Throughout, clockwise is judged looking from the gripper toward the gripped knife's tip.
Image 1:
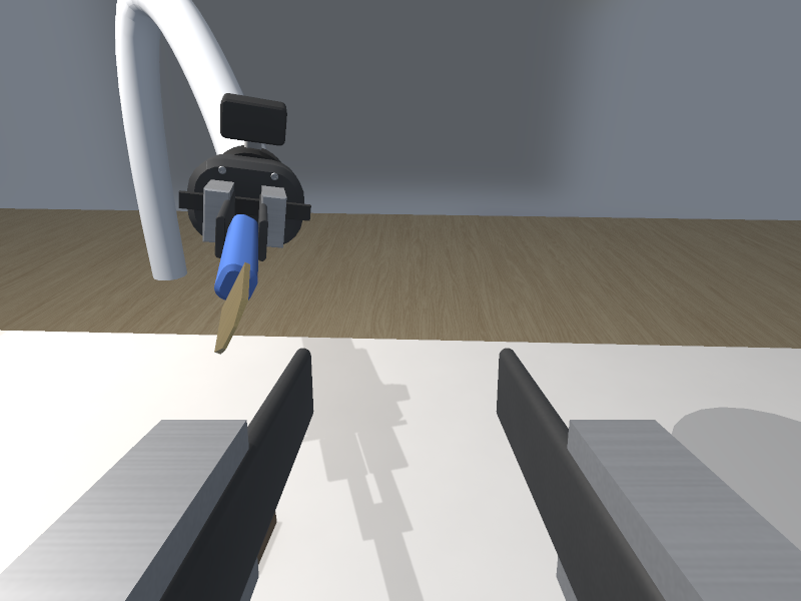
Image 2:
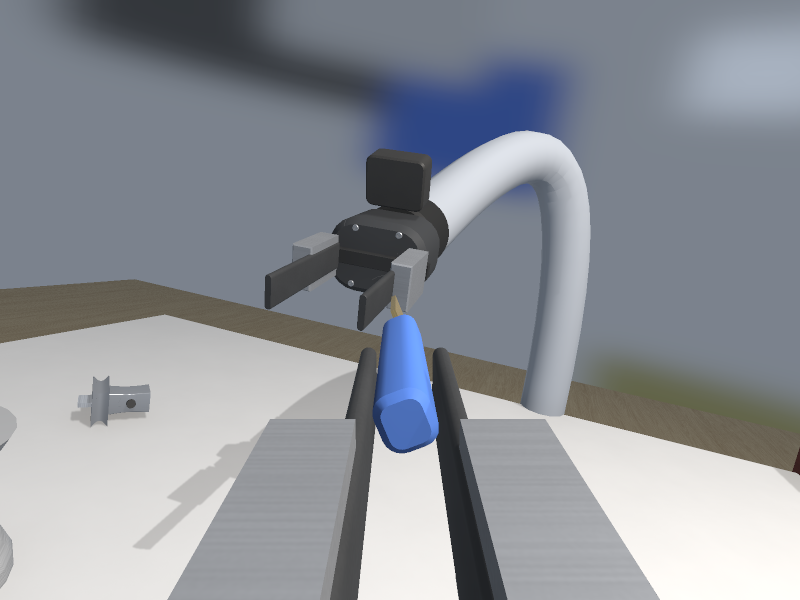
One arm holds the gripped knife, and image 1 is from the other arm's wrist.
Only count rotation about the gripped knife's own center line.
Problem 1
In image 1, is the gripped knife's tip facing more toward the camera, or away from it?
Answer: toward

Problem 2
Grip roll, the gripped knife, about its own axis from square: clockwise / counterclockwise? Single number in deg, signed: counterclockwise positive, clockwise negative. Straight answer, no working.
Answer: 22
